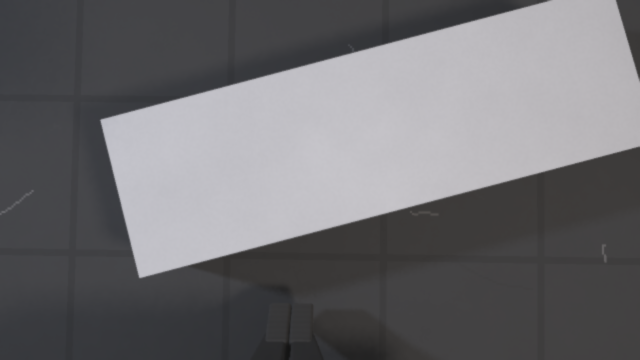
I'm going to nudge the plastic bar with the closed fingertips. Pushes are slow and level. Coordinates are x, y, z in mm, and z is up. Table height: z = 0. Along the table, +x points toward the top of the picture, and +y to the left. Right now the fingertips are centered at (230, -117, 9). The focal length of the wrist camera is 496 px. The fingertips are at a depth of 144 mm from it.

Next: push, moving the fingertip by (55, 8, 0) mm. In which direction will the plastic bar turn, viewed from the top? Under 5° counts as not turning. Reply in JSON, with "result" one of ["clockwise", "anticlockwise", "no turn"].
{"result": "clockwise"}

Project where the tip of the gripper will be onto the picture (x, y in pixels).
(265, 125)

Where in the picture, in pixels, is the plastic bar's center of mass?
(371, 137)

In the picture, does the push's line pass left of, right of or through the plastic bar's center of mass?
Left of it
